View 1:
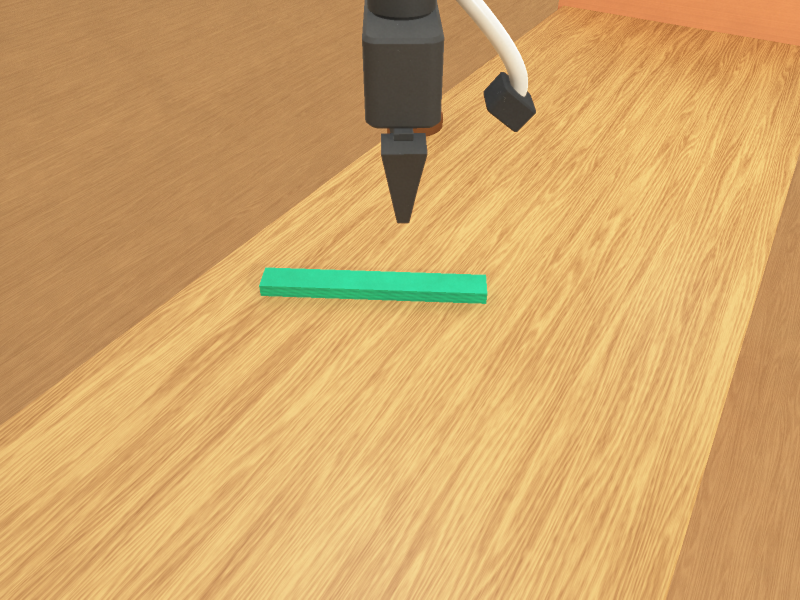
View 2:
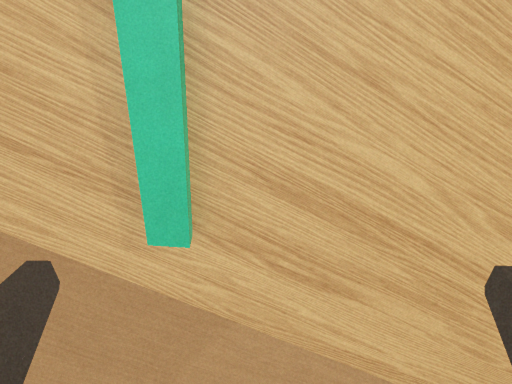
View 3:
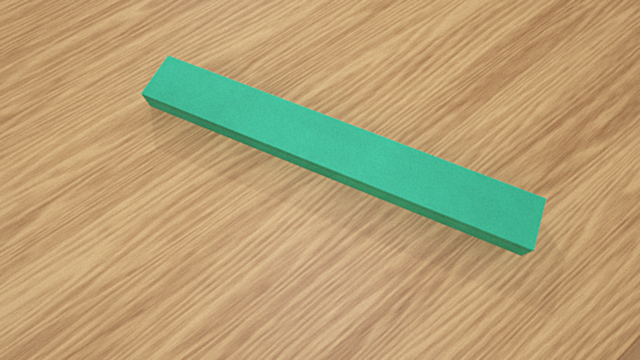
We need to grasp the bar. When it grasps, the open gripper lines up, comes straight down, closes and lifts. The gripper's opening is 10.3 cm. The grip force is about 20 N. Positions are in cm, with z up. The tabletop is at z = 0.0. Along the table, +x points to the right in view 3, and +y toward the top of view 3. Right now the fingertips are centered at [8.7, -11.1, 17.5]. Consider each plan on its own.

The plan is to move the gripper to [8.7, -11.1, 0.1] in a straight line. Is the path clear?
No.

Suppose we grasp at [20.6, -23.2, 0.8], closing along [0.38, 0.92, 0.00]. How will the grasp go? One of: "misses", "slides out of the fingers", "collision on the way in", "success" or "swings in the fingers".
success

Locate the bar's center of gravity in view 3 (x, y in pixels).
[332, 148]

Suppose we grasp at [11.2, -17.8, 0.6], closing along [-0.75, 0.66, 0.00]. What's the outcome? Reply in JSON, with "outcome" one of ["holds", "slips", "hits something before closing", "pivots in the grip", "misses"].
{"outcome": "hits something before closing"}

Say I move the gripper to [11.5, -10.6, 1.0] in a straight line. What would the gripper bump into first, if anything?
Nothing

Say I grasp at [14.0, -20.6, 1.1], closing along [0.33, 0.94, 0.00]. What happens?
It's held firmly, and lifts cleanly.

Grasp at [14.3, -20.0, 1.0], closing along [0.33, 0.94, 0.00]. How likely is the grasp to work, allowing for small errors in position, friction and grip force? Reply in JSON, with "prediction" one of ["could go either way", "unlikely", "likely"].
{"prediction": "likely"}

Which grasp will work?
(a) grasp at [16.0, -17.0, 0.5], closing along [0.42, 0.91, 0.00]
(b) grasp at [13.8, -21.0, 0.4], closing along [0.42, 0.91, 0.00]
(b)

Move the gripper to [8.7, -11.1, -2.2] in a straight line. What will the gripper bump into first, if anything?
The bar

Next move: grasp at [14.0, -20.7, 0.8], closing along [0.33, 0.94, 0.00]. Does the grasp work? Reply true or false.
true

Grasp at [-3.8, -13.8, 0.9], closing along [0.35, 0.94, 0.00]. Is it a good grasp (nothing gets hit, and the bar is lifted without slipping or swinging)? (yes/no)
no

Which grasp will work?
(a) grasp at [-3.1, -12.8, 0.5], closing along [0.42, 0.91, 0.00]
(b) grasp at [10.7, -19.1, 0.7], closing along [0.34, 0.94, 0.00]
(b)
